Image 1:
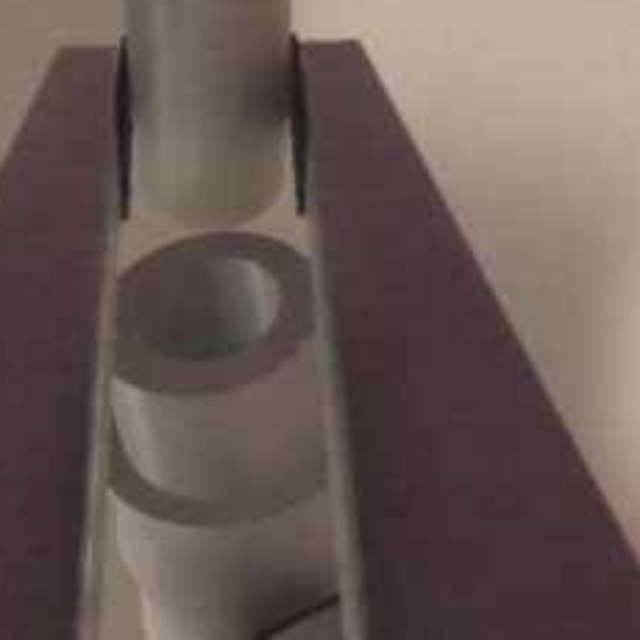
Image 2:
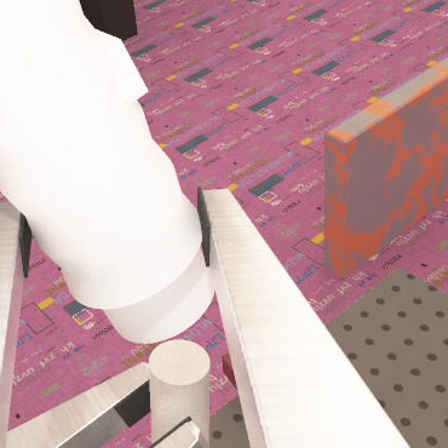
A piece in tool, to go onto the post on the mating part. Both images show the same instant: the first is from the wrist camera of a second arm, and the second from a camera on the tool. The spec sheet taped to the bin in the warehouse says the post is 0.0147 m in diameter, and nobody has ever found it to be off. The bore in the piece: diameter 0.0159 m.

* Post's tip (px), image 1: (213, 164)
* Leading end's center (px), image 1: (207, 307)
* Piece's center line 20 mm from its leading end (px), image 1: (239, 440)
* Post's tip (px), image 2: (179, 361)
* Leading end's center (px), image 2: (163, 298)
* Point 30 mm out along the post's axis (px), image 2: (178, 262)
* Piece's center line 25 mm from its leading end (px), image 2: (114, 217)
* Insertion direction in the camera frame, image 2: [0.04, 0.88, 0.47]
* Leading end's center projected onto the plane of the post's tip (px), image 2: (165, 371)
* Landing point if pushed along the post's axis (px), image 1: (202, 203)
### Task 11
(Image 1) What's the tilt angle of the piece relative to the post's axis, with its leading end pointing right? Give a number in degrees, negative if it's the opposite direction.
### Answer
-8.7
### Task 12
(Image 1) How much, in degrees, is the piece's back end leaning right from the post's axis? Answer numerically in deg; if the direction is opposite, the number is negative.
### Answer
8.7
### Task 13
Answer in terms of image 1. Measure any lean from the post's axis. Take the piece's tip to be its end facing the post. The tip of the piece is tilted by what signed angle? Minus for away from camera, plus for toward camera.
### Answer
-22.2°
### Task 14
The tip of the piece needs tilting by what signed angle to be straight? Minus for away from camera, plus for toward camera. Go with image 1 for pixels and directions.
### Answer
+22.2°
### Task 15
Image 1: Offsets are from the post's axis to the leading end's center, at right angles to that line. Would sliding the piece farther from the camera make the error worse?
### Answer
No
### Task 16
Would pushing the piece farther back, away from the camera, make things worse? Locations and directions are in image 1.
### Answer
No
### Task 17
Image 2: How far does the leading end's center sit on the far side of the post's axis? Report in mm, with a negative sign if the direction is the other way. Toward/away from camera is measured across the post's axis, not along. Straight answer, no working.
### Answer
-3
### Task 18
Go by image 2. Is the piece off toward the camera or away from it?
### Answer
toward
